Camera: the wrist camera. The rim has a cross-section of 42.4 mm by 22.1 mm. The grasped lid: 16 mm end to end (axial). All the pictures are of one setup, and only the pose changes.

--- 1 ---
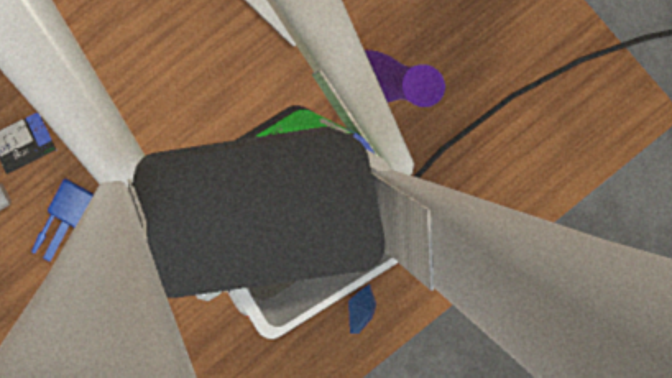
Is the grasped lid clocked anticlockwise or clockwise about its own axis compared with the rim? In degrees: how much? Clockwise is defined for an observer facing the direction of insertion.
22° clockwise
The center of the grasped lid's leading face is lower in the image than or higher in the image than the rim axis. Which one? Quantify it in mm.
9.8 mm higher
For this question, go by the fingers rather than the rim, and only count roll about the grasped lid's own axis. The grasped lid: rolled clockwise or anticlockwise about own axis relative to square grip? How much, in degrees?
7° anticlockwise
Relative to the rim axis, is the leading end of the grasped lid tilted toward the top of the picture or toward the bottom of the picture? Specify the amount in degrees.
3° down

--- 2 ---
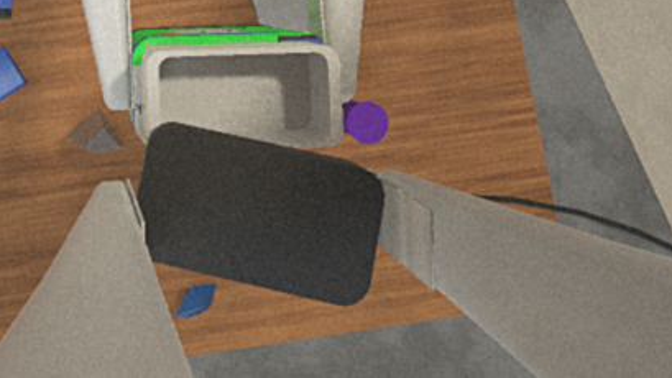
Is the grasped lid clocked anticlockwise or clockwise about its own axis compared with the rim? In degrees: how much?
14° clockwise
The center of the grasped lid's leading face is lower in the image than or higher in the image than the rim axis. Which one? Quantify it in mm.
21.1 mm lower
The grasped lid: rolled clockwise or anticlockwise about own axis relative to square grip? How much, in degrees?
14° clockwise
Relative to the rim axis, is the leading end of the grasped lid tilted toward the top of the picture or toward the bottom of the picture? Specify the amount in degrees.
3° down

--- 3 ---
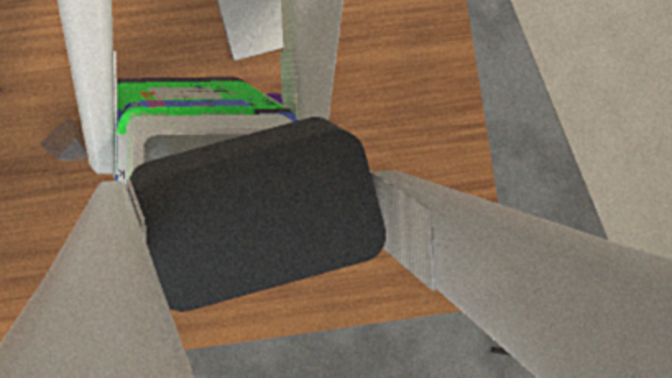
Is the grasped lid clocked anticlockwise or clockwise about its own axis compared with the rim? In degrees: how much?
14° anticlockwise
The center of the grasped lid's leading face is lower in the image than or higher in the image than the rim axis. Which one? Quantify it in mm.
0.0 mm
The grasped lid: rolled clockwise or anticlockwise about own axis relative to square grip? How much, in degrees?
13° anticlockwise
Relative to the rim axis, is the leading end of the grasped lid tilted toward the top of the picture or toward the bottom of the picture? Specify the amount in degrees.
0°

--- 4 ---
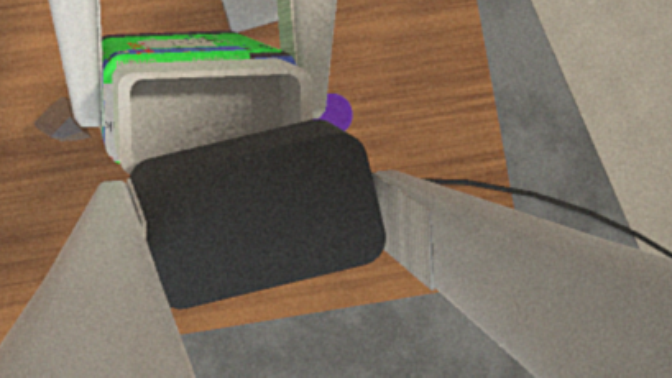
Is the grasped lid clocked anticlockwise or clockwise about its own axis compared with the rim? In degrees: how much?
11° anticlockwise
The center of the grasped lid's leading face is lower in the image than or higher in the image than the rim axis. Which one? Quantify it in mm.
15.8 mm lower
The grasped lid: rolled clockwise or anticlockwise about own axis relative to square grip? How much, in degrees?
11° anticlockwise
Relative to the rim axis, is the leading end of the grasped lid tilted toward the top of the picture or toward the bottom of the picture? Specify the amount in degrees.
0°

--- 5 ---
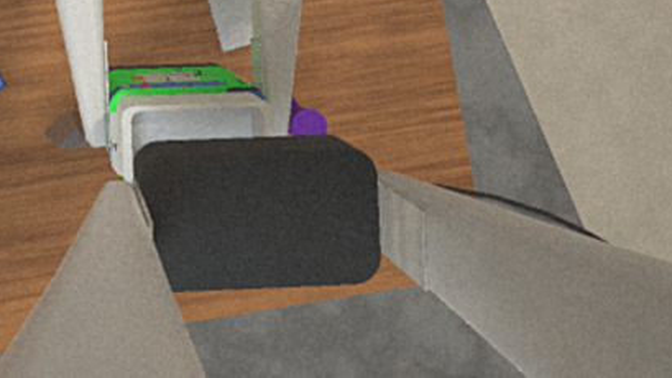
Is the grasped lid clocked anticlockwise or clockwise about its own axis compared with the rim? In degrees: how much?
0°
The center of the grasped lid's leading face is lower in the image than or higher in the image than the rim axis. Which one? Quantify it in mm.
0.0 mm
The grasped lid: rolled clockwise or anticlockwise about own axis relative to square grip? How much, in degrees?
0°
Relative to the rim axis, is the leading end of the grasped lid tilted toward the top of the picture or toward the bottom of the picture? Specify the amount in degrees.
0°

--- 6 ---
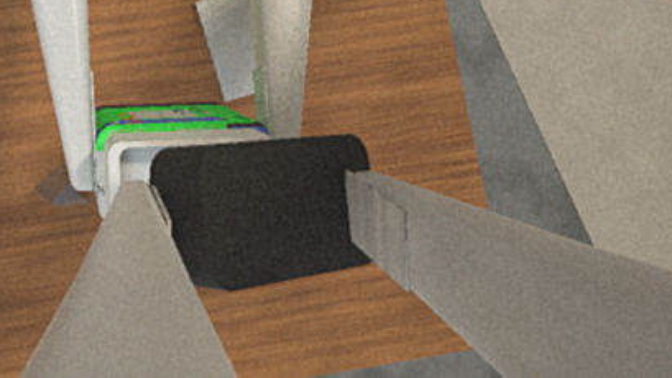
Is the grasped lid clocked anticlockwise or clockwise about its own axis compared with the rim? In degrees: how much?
0°
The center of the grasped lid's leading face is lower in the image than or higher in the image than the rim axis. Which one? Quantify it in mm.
0.9 mm higher
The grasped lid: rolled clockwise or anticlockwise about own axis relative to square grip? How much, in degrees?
2° anticlockwise
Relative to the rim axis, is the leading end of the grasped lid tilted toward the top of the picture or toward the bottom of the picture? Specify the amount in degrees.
8° down

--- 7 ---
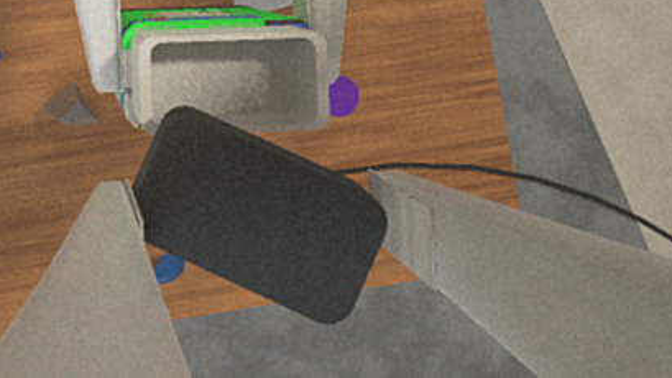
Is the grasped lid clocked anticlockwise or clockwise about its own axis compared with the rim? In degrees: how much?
26° clockwise
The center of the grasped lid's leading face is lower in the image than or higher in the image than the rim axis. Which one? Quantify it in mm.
23.3 mm lower
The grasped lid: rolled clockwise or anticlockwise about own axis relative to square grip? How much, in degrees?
26° clockwise
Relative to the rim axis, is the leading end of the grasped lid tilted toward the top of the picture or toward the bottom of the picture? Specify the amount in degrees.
0°

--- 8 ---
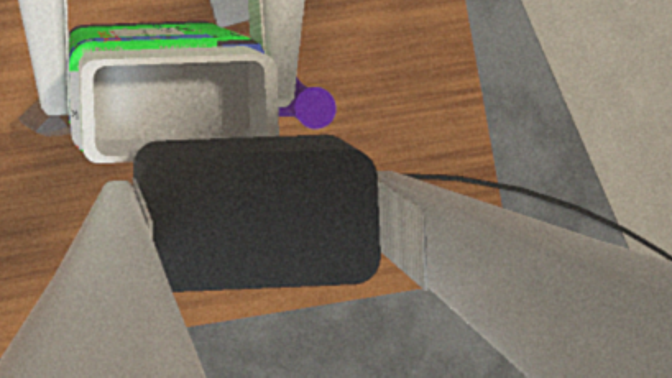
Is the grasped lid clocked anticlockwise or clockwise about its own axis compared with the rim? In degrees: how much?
0°
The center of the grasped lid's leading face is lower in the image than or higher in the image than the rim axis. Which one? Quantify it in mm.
18.9 mm lower
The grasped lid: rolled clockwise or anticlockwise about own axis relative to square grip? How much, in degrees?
0°
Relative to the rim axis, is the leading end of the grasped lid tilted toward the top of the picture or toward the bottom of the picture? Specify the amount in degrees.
0°
